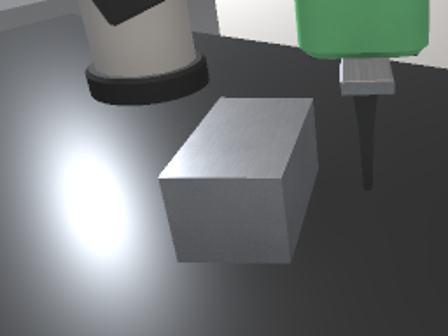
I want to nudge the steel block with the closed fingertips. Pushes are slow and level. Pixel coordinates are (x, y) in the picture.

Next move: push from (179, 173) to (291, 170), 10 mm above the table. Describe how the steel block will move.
It slides, and turns clockwise by about 40° (seen from above).
